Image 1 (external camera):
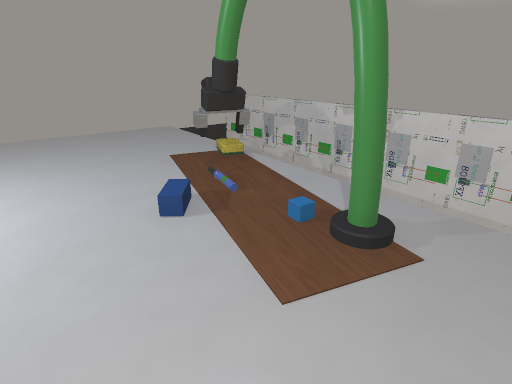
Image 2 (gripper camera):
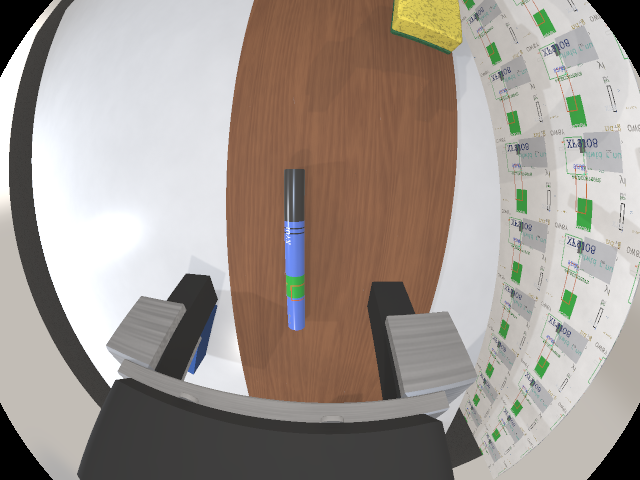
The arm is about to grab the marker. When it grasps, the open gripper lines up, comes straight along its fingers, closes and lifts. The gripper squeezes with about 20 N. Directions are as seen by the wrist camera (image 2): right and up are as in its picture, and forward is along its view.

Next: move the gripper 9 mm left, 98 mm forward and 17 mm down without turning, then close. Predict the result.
It's held firmly, and lifts cleanly.

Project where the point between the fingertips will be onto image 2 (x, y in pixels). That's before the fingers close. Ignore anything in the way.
[294, 284]

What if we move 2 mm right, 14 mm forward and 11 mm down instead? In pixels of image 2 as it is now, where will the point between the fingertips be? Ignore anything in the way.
[296, 306]

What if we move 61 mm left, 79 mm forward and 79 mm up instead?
[230, 171]

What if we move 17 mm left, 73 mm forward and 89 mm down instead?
[283, 371]

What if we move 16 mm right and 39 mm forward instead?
[324, 276]
